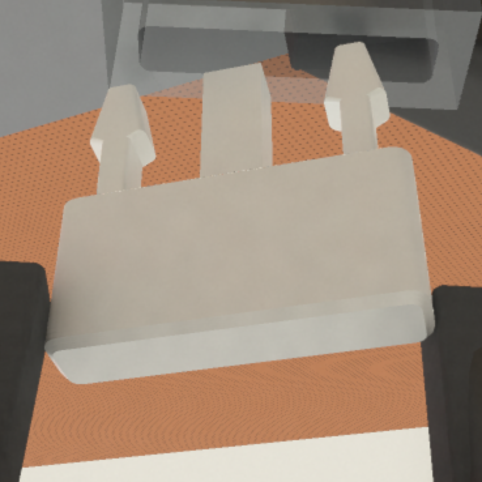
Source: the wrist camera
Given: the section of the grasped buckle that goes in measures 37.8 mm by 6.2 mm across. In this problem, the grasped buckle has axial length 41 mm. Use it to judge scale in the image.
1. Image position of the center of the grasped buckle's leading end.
[237, 82]

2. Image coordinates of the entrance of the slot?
[286, 55]

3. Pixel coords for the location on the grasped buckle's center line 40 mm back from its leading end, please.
[236, 338]

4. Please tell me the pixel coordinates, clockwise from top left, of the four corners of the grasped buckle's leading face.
[106, 88], [363, 40], [370, 76], [121, 121]

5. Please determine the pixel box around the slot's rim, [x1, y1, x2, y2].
[137, 25, 440, 83]

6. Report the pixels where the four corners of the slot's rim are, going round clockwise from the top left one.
[137, 25], [440, 38], [430, 83], [139, 70]

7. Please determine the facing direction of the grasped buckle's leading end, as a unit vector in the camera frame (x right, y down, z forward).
[0.01, -0.79, 0.61]

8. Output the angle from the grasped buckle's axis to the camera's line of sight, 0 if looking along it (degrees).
42.5 degrees

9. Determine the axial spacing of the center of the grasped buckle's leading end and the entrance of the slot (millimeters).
4 mm

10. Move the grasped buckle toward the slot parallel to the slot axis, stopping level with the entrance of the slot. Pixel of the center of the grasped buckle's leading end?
[238, 64]

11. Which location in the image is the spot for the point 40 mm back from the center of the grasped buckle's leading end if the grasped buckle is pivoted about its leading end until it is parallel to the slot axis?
[225, 330]

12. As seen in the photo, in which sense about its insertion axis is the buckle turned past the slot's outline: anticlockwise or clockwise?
anticlockwise

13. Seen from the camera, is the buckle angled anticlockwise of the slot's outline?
Yes

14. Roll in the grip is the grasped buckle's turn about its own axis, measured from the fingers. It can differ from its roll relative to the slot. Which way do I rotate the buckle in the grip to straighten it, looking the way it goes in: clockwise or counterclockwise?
clockwise

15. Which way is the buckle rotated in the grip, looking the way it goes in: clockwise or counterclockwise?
counterclockwise

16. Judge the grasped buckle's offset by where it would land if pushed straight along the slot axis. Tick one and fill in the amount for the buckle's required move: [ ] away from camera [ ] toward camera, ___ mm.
Toward camera, 2 mm

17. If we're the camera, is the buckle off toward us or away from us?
away from us

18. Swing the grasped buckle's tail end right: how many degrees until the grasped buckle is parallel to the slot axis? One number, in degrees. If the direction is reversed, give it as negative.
-1.6

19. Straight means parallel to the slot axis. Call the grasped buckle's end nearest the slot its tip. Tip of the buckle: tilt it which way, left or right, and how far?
1.6° to the right

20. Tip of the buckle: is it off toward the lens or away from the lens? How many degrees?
Toward the lens, 2.1°

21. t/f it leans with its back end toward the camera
false
